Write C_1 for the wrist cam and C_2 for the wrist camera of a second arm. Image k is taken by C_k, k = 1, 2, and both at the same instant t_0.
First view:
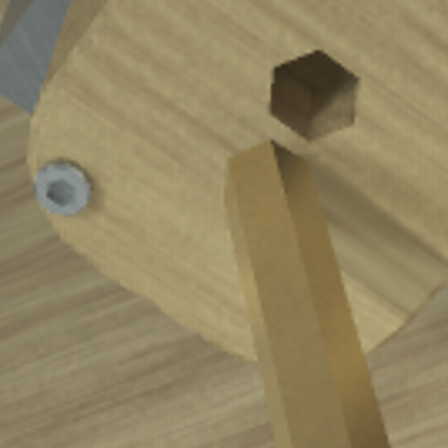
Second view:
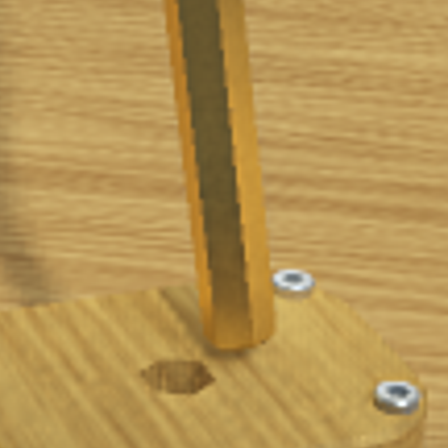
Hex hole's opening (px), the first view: (314, 96)
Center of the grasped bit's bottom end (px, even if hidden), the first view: (265, 179)
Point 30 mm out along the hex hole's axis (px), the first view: (294, 291)
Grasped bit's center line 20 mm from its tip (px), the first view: (297, 308)
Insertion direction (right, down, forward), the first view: [0.01, -0.64, 0.76]
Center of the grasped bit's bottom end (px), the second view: (240, 338)
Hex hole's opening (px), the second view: (177, 376)
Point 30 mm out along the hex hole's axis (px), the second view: (189, 89)
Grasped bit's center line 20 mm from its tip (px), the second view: (219, 145)
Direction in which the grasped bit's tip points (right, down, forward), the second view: [0.09, 0.85, 0.52]
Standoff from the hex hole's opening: 3 mm
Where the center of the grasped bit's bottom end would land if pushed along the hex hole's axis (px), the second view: (239, 364)
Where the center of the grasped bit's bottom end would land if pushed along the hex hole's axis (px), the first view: (267, 161)
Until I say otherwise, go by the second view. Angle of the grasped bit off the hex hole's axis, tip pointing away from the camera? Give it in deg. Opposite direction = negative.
-5
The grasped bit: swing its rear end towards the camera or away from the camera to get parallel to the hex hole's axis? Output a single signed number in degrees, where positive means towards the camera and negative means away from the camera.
5
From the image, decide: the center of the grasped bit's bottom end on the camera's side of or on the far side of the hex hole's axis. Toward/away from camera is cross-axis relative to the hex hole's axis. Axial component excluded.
Far side
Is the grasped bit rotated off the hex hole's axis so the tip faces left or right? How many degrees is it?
9° right
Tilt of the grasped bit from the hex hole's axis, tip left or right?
Right
